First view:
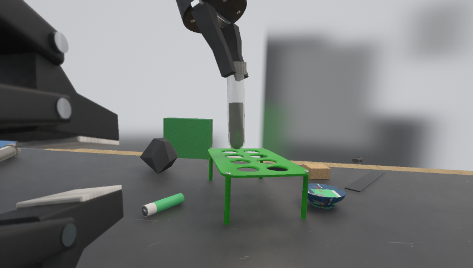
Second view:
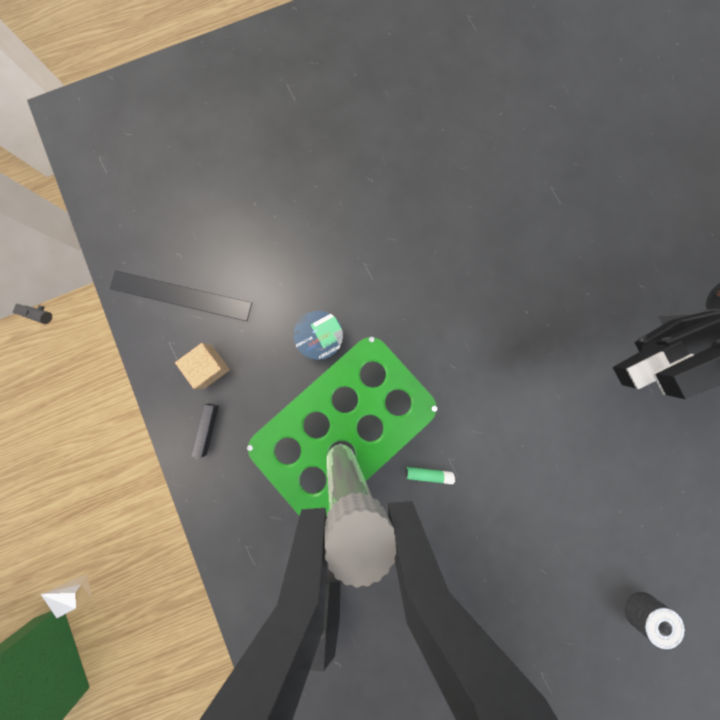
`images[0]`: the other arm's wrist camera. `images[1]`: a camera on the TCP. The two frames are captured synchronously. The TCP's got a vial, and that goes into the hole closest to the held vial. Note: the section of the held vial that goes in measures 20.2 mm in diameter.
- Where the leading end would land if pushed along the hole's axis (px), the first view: [236, 155]
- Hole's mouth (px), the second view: [341, 454]
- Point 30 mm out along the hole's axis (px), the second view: [340, 468]
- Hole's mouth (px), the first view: [234, 155]
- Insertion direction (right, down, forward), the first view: [-0.03, 0.99, 0.10]
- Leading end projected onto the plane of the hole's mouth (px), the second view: [340, 451]
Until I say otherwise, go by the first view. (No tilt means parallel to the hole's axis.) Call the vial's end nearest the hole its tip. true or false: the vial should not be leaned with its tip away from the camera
true
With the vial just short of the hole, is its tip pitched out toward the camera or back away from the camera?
Back away from the camera
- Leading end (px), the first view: [236, 149]
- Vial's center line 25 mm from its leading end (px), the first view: [236, 129]
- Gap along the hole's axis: 8.2 mm
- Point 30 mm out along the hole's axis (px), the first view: [235, 131]
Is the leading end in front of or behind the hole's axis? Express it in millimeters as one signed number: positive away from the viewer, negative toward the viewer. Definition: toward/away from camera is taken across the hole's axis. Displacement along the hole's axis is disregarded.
0.1
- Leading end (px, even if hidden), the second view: [339, 455]
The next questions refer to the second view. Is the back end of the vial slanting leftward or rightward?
It slants rightward.
